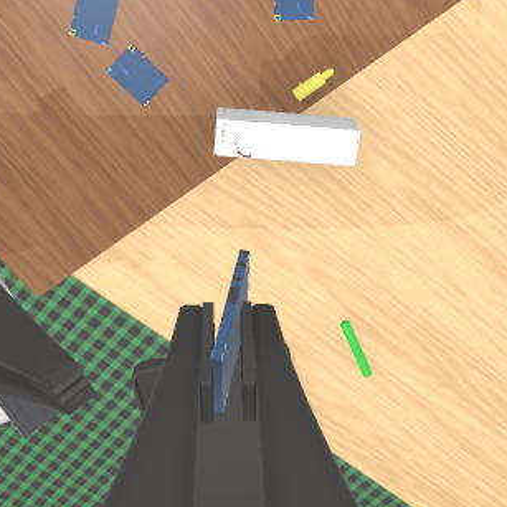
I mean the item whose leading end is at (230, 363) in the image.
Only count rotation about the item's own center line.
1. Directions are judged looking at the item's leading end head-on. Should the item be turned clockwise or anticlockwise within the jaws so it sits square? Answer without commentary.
Clockwise
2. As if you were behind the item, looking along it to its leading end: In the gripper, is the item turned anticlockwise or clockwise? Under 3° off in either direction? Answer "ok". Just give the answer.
Clockwise
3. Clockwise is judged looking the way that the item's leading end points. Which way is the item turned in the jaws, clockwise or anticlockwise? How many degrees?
Clockwise, 14°
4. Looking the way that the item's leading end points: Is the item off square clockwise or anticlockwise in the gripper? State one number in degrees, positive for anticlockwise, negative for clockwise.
-14
